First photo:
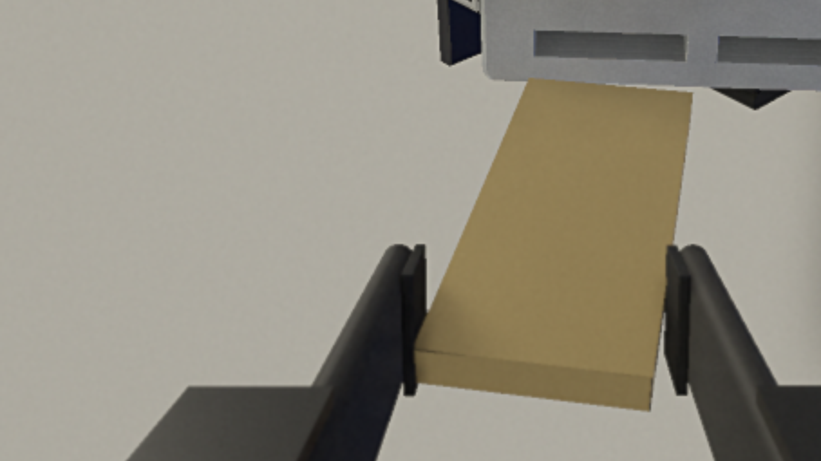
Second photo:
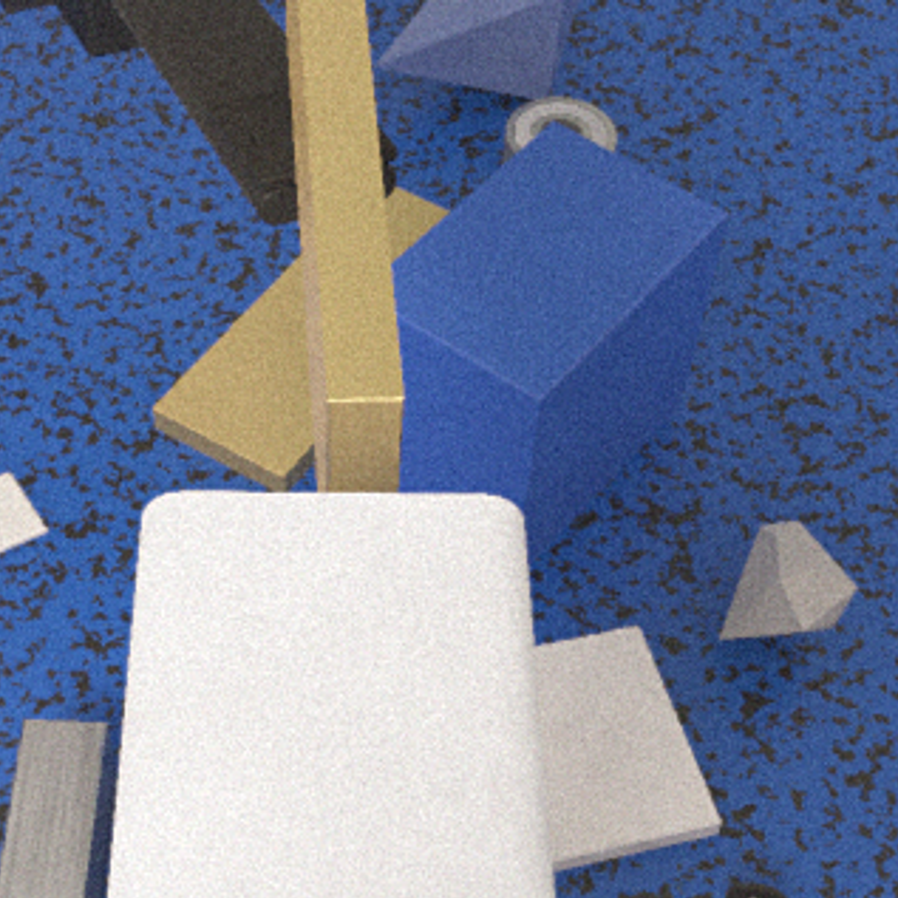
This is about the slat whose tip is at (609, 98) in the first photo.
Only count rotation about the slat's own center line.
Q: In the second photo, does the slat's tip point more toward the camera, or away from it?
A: toward
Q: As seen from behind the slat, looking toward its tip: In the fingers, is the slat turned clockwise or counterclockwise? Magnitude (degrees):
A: 0 degrees
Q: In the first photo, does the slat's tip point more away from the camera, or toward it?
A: away
